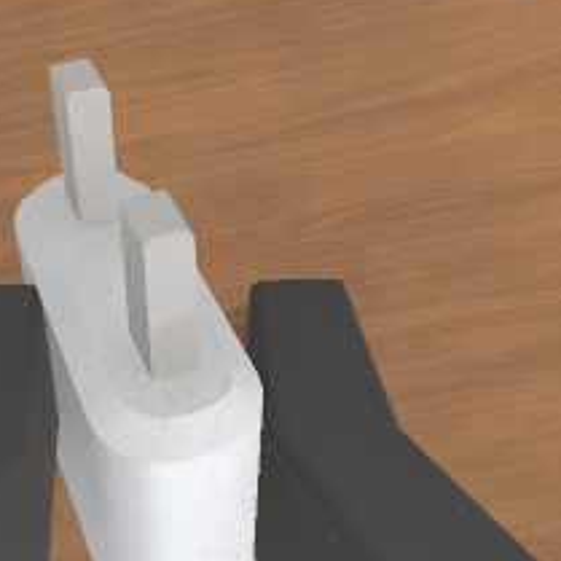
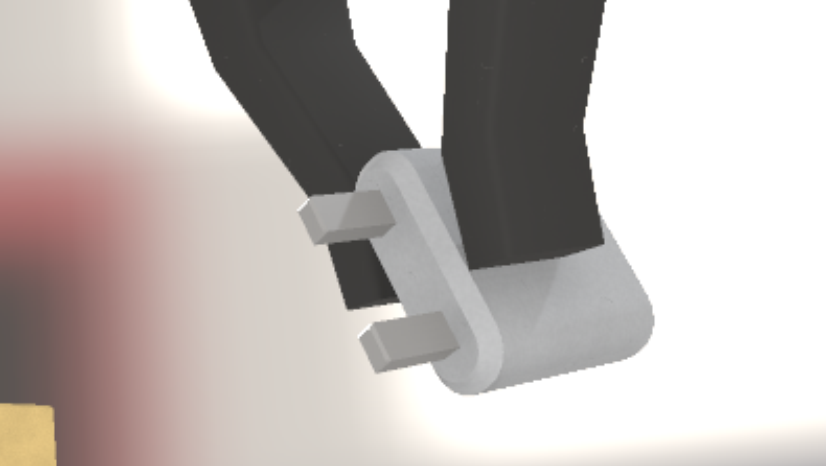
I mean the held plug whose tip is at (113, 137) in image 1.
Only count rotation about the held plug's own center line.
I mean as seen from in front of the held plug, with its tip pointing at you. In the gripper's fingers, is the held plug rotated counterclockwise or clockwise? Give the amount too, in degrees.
18 degrees counterclockwise
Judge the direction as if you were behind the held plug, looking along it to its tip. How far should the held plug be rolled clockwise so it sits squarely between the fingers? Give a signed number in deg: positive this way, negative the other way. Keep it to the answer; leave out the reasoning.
-18
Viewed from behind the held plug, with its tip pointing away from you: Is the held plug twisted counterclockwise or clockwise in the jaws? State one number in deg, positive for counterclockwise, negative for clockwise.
-18
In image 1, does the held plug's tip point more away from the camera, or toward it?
Toward
